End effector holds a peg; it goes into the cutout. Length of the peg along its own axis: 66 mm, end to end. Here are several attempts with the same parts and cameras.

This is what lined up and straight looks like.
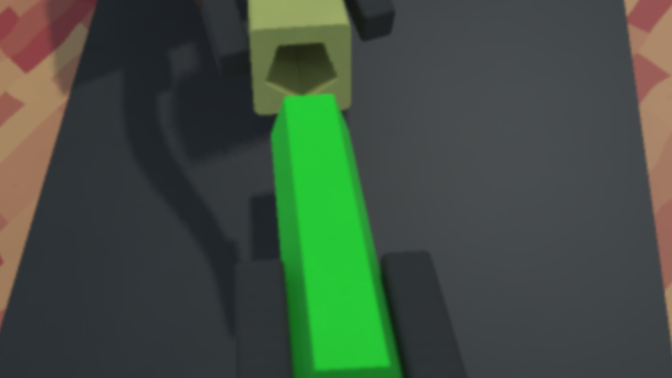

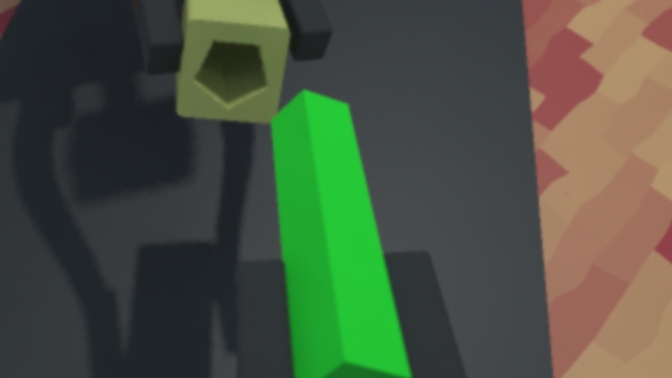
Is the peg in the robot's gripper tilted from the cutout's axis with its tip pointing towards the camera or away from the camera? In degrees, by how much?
towards, 8 degrees
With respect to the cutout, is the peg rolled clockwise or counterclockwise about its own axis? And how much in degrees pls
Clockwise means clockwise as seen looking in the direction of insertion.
clockwise, 14 degrees
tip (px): [311, 122]

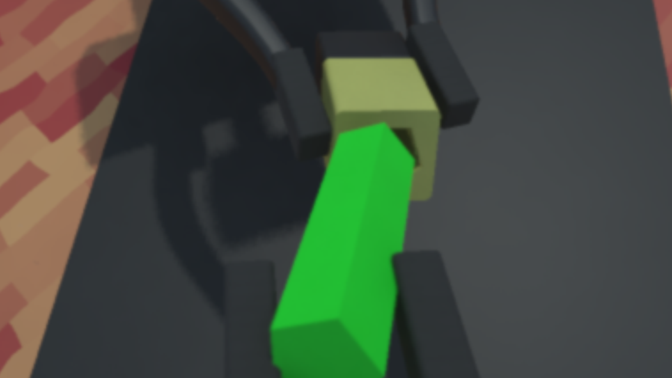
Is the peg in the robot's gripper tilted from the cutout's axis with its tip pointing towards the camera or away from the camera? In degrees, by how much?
away, 12 degrees
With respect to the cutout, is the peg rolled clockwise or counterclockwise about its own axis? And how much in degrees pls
counterclockwise, 23 degrees
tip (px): [373, 157]
